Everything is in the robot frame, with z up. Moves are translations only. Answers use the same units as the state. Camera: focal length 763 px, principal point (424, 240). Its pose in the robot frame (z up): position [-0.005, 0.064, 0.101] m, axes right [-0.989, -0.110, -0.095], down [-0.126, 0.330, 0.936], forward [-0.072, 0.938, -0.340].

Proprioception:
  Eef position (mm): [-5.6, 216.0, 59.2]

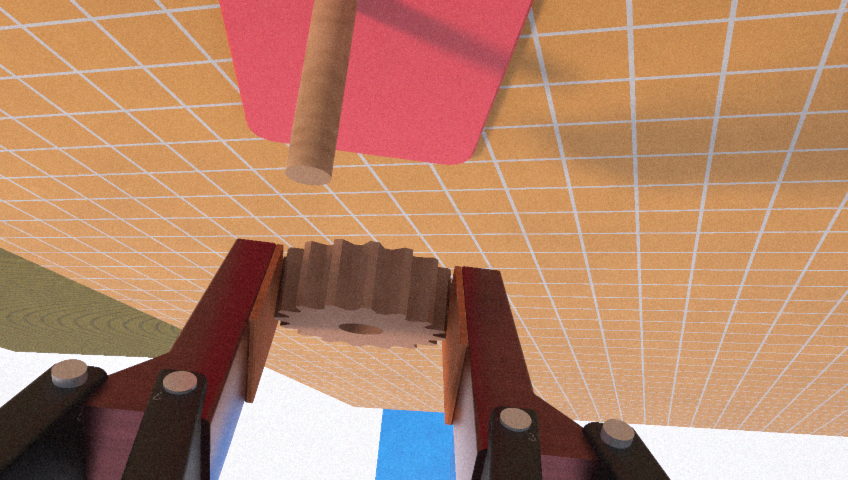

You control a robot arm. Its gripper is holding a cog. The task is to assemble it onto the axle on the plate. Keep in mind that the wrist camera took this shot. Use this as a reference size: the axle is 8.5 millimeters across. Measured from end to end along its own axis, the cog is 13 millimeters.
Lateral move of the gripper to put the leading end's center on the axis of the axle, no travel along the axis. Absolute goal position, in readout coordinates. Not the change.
[7.6, 195.7, 59.2]
